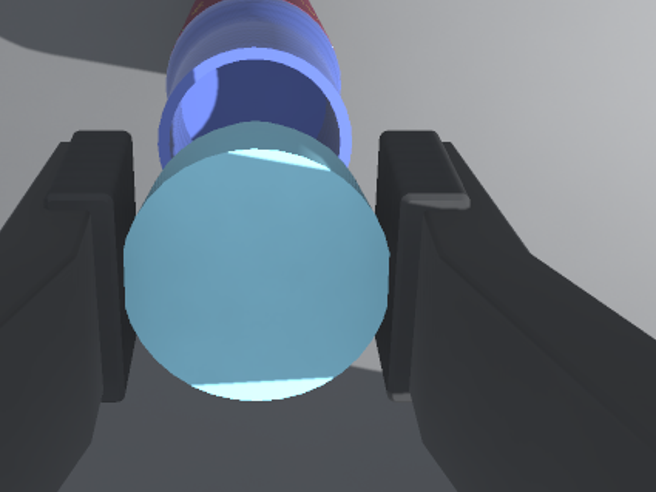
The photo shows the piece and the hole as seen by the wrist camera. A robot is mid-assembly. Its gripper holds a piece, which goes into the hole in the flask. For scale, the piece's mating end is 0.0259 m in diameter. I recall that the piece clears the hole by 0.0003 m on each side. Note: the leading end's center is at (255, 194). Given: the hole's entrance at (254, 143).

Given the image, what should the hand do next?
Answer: It's lined up and straight, so push it straight in.

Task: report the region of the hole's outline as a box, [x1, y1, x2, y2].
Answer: [169, 59, 340, 224]

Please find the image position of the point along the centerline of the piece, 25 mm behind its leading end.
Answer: (255, 268)

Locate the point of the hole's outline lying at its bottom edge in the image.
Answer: (254, 224)

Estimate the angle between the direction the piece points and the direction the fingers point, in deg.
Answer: 8°

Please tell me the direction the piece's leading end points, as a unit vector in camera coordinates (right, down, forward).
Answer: [0.01, -0.27, 0.96]

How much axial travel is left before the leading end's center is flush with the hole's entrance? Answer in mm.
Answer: Hard to tell when looking along the axis: probably 12 to 28 mm. A side view would settle it.

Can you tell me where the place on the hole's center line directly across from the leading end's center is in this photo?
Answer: (256, 194)

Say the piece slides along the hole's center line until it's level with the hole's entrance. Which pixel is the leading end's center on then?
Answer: (254, 143)

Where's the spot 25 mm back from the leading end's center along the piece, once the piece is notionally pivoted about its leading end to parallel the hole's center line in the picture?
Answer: (257, 268)

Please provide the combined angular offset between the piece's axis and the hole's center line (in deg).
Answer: 0°
